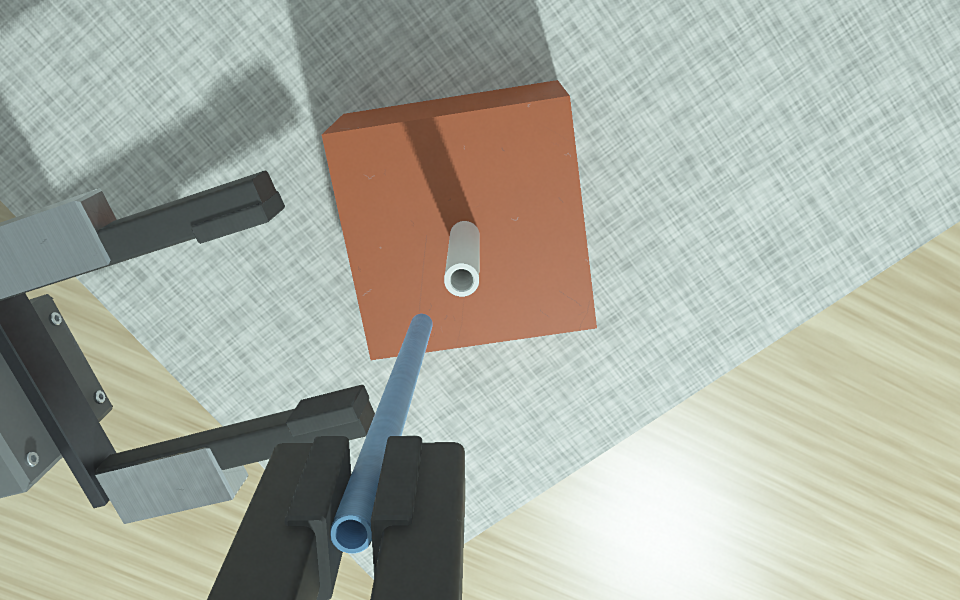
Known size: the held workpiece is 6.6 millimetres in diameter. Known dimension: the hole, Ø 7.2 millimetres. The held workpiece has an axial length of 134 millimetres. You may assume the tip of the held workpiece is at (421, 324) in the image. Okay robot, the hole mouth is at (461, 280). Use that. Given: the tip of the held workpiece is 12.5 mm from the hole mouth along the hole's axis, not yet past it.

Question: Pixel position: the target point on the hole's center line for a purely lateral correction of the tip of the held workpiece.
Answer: (460, 293)
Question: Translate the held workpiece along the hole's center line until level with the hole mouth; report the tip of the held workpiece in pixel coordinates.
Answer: (424, 309)
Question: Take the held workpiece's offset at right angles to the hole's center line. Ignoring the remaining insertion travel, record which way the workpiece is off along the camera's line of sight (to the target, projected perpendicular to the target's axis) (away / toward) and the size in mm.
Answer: Away, 11.4 mm
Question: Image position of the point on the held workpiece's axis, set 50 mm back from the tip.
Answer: (405, 372)
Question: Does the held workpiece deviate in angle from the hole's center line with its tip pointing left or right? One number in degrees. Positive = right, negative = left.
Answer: 2
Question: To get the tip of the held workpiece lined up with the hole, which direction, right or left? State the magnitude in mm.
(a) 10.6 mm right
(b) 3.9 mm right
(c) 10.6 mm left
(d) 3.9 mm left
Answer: a
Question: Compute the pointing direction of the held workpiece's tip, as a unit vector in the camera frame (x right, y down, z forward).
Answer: [0.01, -0.21, 0.98]
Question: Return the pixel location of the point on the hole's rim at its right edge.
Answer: (473, 281)
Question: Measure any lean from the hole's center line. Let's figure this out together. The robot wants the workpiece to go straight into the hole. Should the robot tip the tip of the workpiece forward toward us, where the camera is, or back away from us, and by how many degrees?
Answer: Forward toward us, 8 degrees.
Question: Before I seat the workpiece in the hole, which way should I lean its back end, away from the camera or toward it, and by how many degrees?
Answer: Away from the camera, by 8 degrees.
